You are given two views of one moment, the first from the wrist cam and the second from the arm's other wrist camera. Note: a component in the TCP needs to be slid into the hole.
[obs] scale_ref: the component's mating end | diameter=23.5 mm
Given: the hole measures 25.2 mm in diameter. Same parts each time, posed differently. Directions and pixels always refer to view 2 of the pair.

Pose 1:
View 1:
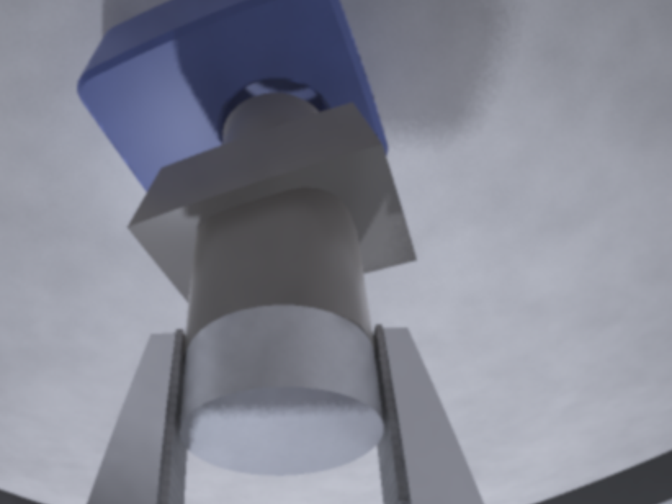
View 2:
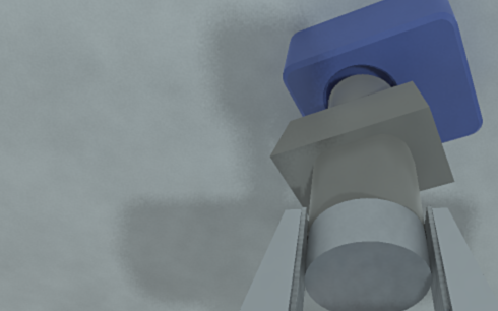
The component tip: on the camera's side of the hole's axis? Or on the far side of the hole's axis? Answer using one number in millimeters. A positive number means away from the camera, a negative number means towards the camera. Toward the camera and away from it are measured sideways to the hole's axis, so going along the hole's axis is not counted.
0

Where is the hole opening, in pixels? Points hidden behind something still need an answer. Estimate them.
(361, 98)

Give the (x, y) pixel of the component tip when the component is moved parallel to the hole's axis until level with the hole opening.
(362, 98)

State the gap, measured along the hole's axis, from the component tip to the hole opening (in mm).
2 mm

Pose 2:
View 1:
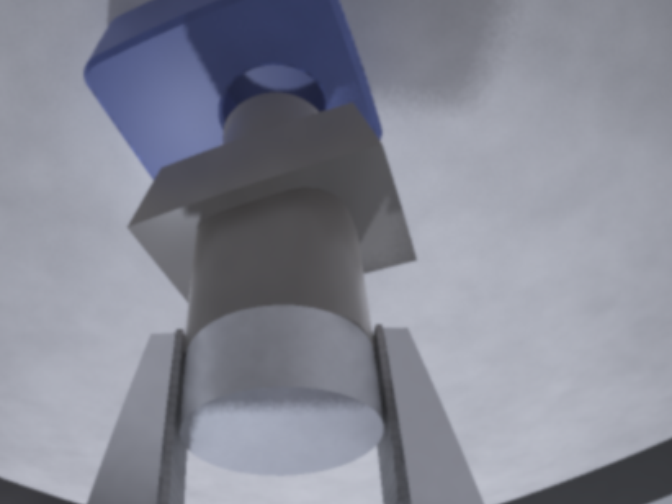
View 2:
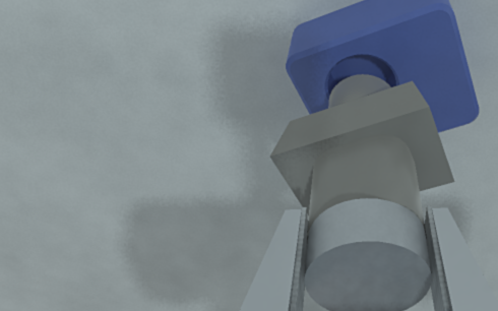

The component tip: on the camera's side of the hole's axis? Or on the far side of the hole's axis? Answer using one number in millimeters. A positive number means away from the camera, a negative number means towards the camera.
0

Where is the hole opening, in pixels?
(362, 87)

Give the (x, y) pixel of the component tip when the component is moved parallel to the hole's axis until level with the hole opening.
(362, 87)

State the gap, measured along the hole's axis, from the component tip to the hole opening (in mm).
10 mm

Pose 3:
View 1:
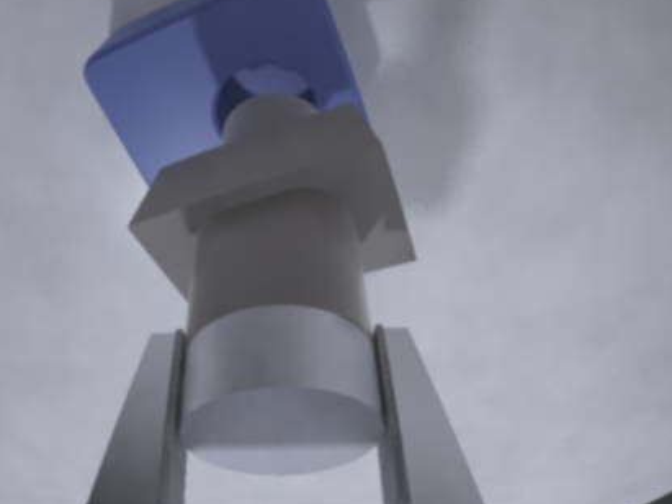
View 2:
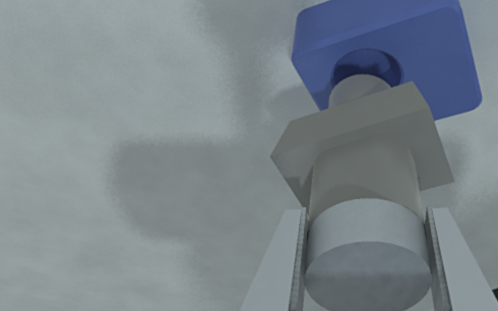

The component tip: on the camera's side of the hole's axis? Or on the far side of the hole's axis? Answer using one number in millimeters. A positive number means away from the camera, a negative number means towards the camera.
0

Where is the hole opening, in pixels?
(367, 79)

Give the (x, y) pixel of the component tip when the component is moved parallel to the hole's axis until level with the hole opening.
(361, 79)

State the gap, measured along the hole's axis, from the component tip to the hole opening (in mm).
13 mm

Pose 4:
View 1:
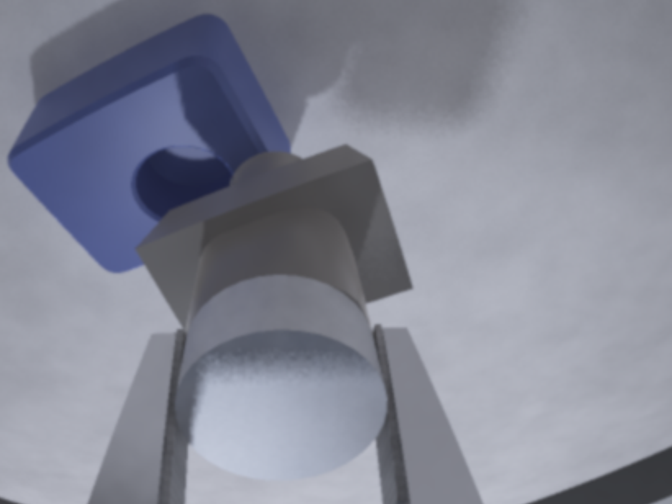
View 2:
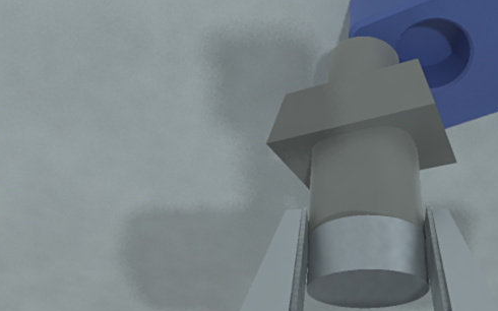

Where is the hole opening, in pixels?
(432, 57)

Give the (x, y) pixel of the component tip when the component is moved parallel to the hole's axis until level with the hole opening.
(362, 57)

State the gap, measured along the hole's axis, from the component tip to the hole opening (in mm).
3 mm
